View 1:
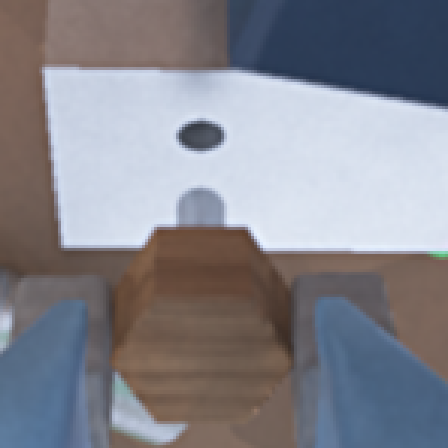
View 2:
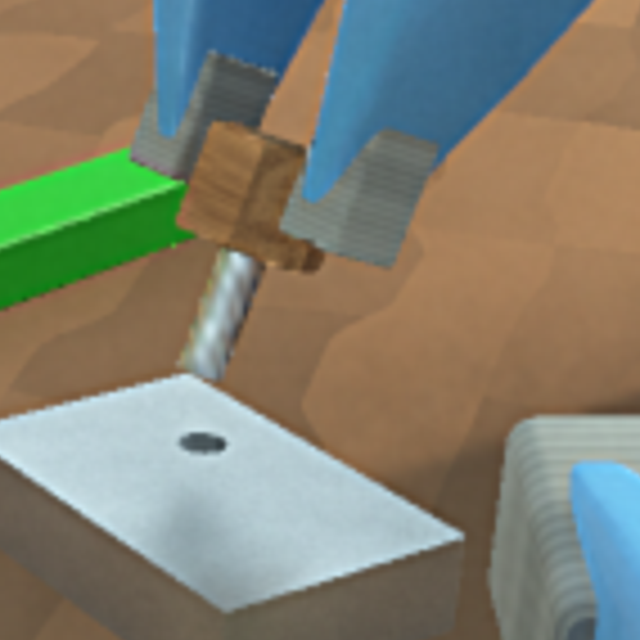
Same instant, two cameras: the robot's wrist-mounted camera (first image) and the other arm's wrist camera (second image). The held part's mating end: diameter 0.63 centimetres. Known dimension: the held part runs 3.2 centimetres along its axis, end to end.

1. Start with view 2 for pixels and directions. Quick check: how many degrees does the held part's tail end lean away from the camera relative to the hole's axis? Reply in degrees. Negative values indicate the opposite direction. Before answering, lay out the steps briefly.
If it were straight, the held part would be seen about 66° from end-on
It's seen about 81° from end-on
Its tail end leans 81 - 66 = 15° away from the camera, so its leading end points towards the camera
So: 15

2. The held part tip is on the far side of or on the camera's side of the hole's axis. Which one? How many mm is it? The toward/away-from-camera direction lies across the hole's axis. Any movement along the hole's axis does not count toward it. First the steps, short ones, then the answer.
View 2: leading end at [200, 372], hole at [202, 443]
View 1: leading end at [200, 208], hole at [200, 136]
Let g be the gap along the axis, d the offset away from view 2's camera, and s the offset to the right in view 2
s ≈ -1.0 mm
In view 2 it looks 9.2 mm out along the axis: 0.9 g + 0.43 d = 9.2
In view 1 it looks 9.0 mm out along the axis: 0.77 g - 0.42 d - 0.47 s = 9.0
Solving: g = 10.6 mm, d = -0.8 mm
So: Camera's side, 0.8 mm

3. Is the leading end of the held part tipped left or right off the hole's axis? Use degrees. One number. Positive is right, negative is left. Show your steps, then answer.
Leading end at [200, 372]
30 mm back along its center line: [282, 155]
If it were straight, that would be at [216, 154]
The difference has a component of 66.2 px right
At about 7.89 px/mm, that's 66.2 / 7.89 = 8.4 mm
Its tail end leans asin(8.4 / 30) = 16° that way, so its leading end points left
So: -16

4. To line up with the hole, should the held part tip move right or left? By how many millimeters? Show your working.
Leading end at [200, 372], hole at [202, 443]
Gap along the axis ≈ 10.6 mm
Pushed straight in, it lands at [194, 445]
Its miss has a component of 7.6 px left
Scale that way ≈ 7.49 px/mm
Offset = 7.6 / 7.49 = 1.0 mm
So: Right, 1.0 mm
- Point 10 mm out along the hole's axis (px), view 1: [201, 198]
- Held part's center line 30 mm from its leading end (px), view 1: [202, 356]
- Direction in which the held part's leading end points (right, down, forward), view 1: [0.01, -0.63, 0.78]
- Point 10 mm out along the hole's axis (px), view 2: [207, 374]
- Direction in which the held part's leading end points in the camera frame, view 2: [-0.33, 0.91, 0.26]
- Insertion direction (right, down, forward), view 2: [-0.03, 0.87, 0.49]
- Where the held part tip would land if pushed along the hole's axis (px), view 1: [200, 142]

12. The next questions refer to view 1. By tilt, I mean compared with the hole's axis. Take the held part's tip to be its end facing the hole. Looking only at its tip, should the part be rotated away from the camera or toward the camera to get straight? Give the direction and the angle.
Toward the camera, 22°

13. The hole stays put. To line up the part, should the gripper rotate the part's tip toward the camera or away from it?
Rotate the tip 22° toward the camera.
